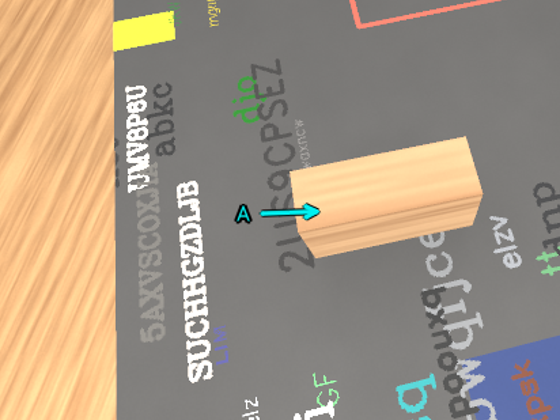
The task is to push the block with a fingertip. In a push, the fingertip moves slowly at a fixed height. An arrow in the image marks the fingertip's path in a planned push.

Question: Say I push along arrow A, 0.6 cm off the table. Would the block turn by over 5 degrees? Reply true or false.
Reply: false
